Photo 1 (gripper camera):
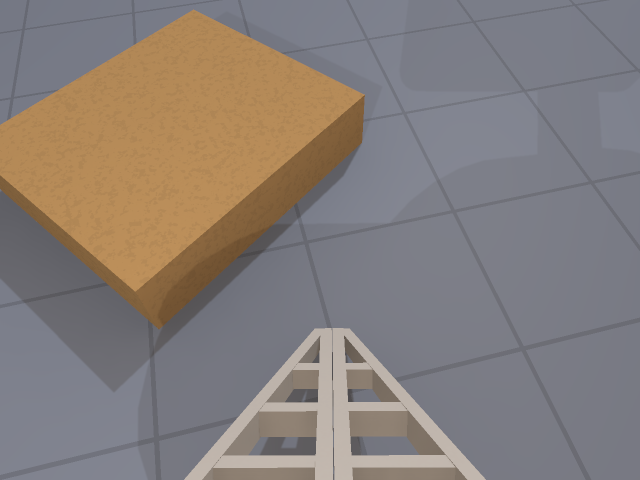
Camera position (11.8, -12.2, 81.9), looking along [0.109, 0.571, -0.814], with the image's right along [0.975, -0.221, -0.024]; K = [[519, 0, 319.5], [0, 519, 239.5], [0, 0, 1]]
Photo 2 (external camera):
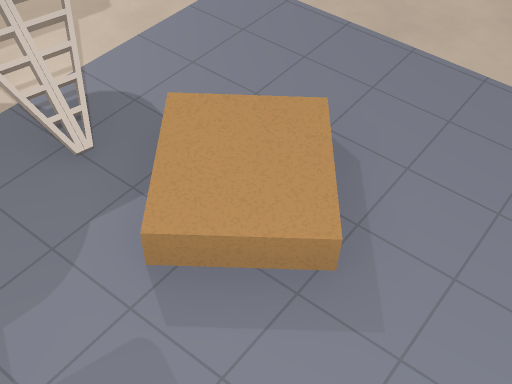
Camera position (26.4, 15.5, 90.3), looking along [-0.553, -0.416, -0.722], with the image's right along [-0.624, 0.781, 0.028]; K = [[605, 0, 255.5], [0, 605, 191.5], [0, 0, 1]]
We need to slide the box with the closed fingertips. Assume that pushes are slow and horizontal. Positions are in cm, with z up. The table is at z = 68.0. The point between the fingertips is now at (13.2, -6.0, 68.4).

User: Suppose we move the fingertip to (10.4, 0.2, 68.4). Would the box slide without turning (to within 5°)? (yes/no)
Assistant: yes

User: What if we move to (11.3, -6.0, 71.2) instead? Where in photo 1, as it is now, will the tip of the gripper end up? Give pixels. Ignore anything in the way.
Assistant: (255, 301)

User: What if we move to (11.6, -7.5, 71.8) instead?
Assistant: (273, 344)

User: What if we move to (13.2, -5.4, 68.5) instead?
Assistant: (326, 313)

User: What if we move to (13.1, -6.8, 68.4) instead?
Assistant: (335, 362)
